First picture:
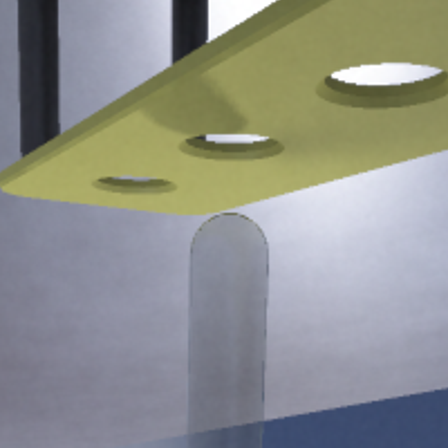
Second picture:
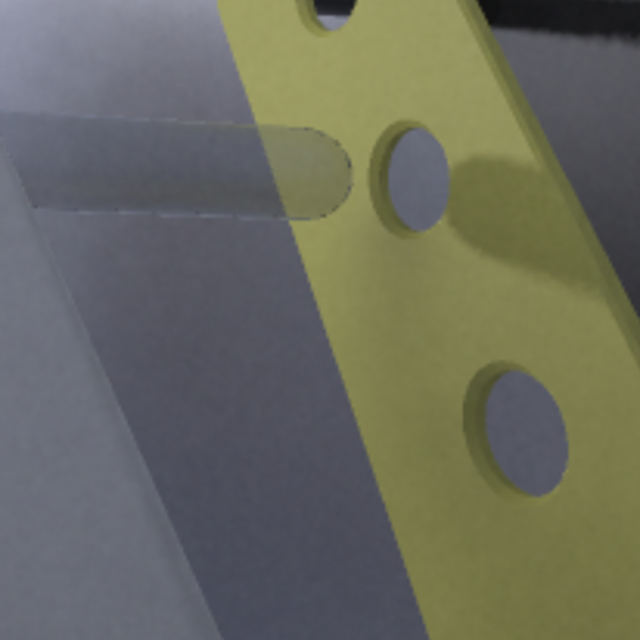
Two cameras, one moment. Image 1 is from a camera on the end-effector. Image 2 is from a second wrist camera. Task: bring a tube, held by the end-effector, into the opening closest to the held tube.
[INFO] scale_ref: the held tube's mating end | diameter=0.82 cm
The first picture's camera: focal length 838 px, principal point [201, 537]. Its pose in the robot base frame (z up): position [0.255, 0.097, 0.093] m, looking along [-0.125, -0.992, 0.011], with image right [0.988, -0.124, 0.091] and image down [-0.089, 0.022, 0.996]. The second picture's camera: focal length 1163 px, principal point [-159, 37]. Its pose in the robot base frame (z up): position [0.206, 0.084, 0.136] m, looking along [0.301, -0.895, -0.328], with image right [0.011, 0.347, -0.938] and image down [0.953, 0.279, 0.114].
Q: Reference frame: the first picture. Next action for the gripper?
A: It's lined up and straight, so slide it straight in.
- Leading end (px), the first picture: [230, 213]
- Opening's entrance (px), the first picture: [231, 148]
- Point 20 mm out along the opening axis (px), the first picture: [225, 351]
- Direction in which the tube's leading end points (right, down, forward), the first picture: [0.02, -0.98, -0.21]
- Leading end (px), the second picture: [343, 175]
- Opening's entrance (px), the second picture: [406, 179]
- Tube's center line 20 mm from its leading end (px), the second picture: [135, 165]
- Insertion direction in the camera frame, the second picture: [0.98, 0.07, 0.20]
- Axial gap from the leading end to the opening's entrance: 6.2 mm
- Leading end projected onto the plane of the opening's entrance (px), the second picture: [404, 178]
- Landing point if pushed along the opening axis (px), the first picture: [232, 148]
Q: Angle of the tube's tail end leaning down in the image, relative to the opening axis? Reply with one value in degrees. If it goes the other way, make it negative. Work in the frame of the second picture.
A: 0
